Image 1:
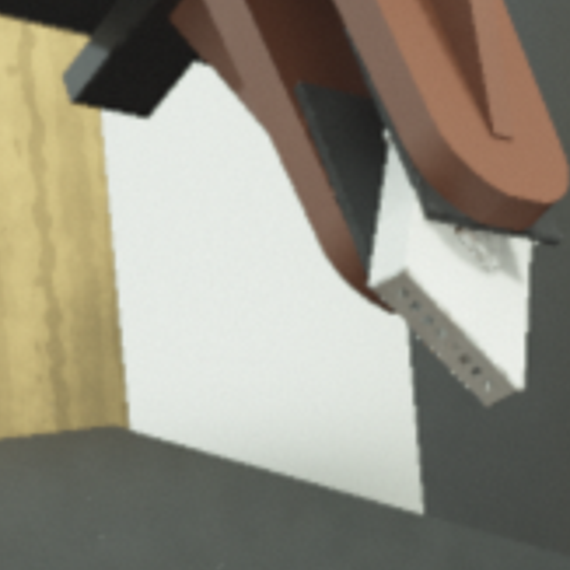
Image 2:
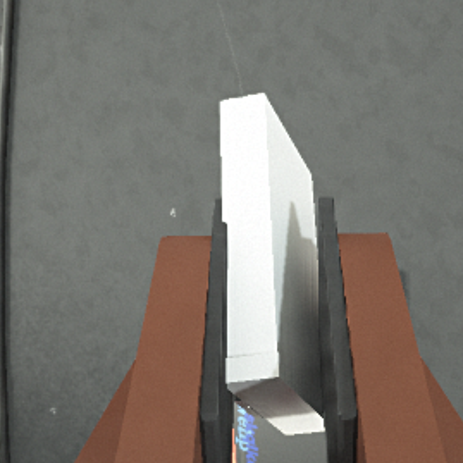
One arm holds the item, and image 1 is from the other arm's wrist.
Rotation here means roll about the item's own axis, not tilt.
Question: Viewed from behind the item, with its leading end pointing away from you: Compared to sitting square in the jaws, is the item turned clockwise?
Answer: No
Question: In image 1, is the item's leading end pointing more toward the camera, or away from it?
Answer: Toward
